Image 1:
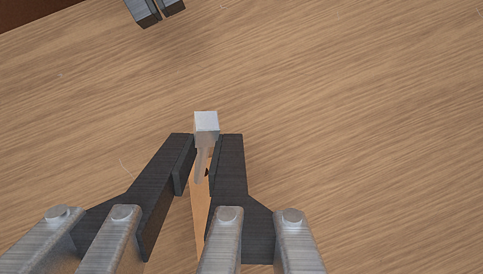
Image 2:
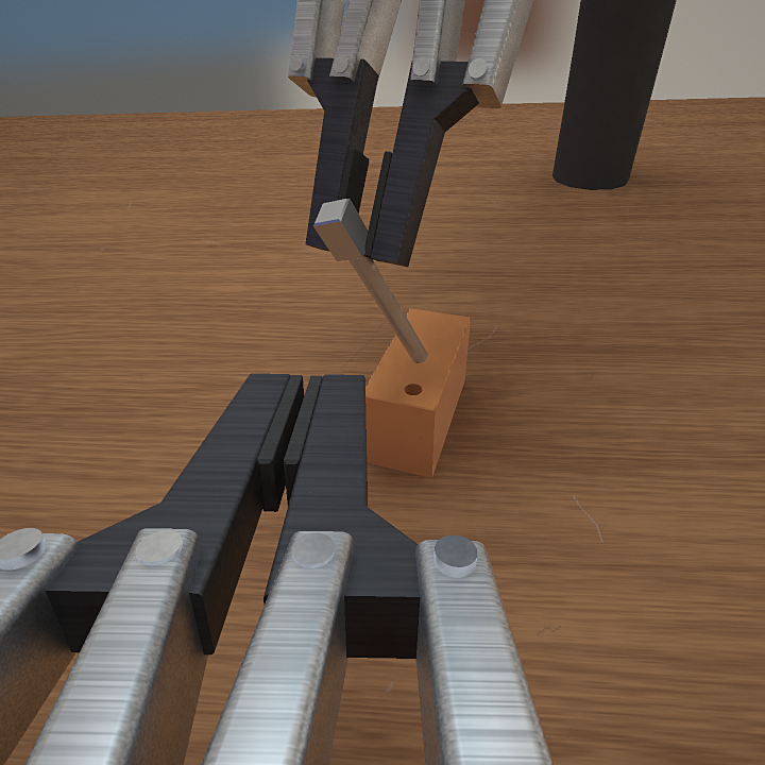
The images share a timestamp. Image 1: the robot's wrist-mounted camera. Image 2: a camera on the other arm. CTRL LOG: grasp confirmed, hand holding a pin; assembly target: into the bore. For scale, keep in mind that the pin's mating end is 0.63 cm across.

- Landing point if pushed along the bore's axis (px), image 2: (419, 383)
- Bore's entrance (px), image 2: (413, 389)
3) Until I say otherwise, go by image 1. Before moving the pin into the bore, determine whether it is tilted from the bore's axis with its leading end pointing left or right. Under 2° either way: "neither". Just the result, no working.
Left
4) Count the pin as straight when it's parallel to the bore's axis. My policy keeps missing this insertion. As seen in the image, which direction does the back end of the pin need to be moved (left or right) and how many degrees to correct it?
Left, 12.2 degrees
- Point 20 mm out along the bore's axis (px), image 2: (413, 347)
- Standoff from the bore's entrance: 13.2 mm
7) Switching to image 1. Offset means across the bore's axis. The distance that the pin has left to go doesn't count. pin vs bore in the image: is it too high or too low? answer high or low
low
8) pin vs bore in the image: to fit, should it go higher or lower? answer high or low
high
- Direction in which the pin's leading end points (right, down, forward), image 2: [0.40, 0.52, 0.76]
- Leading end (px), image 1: (198, 179)
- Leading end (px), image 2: (420, 356)
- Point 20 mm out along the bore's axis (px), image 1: (197, 173)
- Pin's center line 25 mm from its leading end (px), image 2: (394, 315)
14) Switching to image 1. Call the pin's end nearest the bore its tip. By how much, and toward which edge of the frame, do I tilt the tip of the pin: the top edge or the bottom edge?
23.4° toward the top edge
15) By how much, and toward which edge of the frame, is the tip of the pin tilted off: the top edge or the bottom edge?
23.4° toward the bottom edge
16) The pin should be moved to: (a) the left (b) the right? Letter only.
b
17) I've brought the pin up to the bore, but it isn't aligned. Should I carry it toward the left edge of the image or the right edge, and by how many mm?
The right edge, 0.9 mm
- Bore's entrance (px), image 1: (203, 171)
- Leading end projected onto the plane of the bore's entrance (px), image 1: (202, 178)
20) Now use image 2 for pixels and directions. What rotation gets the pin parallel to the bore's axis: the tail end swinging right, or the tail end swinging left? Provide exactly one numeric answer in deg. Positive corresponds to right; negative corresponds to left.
20.6
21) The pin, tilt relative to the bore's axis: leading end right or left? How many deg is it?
20.6° right
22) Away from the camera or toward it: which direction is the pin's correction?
Toward the camera.
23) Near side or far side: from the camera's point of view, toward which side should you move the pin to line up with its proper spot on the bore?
Near side
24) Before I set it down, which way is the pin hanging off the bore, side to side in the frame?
Right
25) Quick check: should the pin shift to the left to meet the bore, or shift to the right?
It should shift to the left.
